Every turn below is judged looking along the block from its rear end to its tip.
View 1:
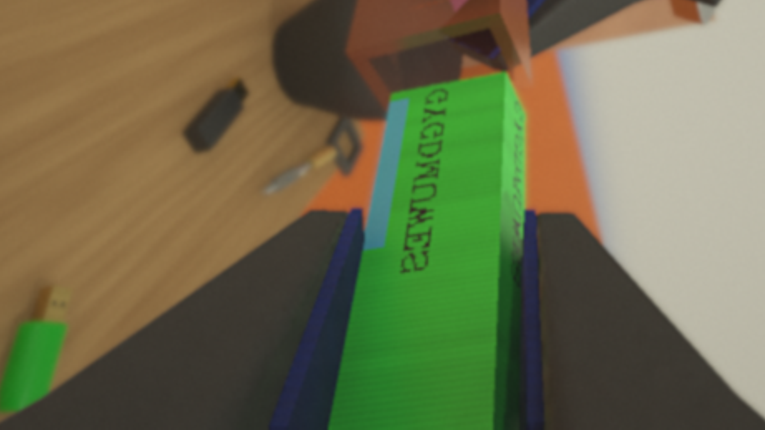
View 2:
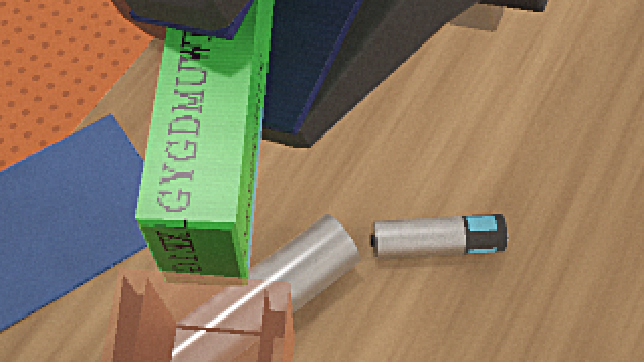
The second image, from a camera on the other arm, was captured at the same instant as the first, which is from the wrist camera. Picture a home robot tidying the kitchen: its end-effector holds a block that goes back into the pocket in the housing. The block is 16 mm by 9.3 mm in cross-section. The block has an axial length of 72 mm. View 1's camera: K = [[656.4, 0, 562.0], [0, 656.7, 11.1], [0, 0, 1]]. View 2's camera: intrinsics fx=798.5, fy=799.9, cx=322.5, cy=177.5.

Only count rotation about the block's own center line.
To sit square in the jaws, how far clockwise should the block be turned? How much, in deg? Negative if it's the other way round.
19
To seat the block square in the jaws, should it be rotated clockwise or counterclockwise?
clockwise
